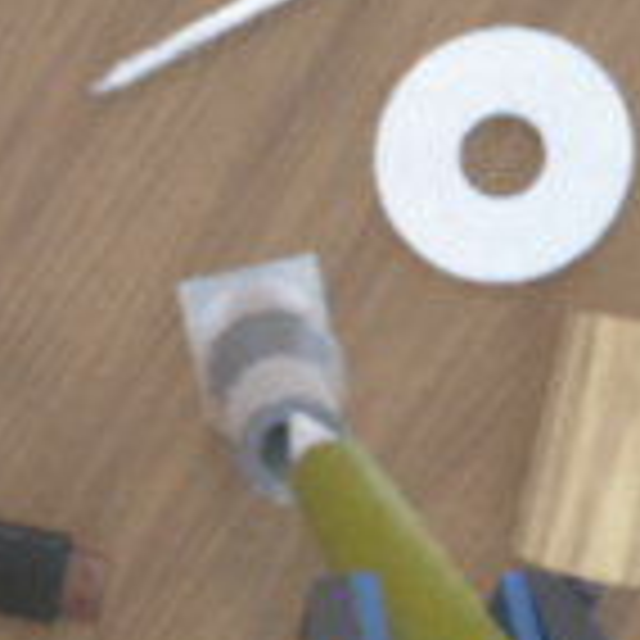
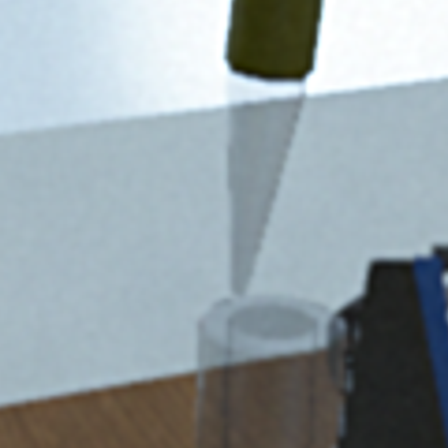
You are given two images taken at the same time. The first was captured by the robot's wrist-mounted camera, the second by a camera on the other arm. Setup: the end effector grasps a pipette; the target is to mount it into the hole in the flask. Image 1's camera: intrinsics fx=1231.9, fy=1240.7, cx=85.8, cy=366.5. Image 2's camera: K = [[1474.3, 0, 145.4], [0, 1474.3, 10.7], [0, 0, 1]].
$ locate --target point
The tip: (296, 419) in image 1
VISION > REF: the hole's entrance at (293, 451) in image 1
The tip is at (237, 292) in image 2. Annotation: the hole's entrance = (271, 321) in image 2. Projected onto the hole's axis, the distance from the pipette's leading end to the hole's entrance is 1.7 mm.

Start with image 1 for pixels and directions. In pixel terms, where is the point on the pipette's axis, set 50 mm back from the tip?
(390, 575)

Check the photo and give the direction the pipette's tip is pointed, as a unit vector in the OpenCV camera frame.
[0.00, -0.23, 0.97]

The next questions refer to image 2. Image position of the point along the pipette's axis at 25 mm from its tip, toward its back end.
(269, 56)

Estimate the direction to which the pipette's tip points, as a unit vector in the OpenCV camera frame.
[-0.12, 0.98, 0.17]

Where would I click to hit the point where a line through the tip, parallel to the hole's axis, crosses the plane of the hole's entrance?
(237, 308)

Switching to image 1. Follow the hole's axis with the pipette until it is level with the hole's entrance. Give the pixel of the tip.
(295, 416)

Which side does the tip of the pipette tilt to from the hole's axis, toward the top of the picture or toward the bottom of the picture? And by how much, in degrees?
up, 3°

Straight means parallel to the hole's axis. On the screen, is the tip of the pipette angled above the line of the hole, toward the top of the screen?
Yes

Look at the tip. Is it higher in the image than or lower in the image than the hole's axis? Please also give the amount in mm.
higher, 4.6 mm

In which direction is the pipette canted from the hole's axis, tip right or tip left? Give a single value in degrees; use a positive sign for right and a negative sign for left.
-5

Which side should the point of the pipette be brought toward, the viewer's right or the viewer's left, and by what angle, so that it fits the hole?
The viewer's right, 5°
